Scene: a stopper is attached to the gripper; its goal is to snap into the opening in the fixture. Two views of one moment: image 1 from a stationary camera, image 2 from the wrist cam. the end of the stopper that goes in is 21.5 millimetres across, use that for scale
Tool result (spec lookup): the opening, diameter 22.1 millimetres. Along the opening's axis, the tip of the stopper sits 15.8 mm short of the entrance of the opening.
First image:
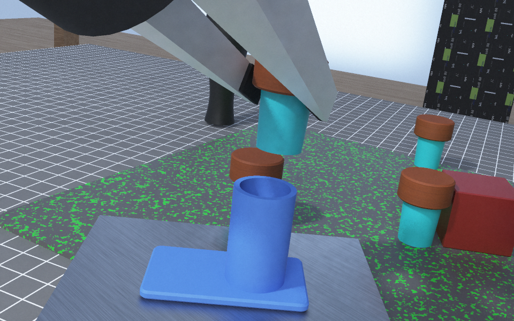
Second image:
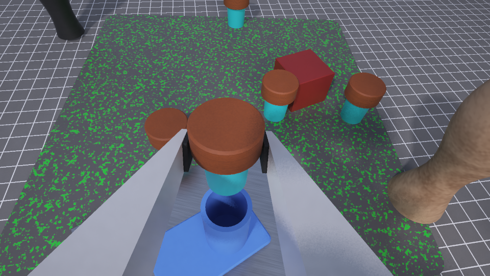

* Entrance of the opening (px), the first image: (265, 187)
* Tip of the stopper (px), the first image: (278, 148)
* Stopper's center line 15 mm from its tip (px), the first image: (283, 114)
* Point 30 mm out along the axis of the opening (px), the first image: (273, 119)
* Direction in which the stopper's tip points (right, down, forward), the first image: [-0.13, 0.95, 0.27]
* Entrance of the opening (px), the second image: (226, 206)
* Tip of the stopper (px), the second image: (226, 178)
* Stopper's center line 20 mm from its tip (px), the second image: (226, 153)
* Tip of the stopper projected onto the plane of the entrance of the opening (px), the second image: (226, 192)
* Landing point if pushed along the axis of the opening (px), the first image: (274, 182)
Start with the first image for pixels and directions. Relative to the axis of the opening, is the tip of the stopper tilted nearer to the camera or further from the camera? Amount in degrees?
3° nearer
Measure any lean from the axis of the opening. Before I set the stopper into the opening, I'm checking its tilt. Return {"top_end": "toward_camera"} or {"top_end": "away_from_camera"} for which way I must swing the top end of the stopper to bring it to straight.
{"top_end": "toward_camera"}
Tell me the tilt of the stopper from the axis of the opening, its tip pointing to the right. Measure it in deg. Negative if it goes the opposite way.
-1
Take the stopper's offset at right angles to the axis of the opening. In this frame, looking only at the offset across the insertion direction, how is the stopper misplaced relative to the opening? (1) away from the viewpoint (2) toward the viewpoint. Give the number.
1
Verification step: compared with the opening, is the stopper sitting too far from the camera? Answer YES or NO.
YES
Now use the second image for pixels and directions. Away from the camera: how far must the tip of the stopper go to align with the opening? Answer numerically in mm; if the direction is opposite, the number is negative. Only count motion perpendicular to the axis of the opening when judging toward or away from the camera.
-8
